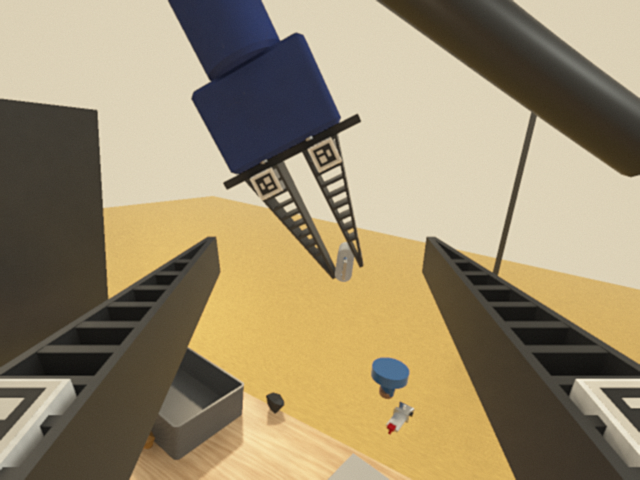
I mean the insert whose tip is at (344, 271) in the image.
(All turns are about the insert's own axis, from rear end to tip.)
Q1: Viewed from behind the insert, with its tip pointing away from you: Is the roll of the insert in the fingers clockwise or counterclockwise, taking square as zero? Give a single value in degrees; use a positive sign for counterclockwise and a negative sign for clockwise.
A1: 32
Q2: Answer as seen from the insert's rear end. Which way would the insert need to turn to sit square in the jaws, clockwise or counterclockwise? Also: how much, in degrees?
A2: clockwise, 32 degrees
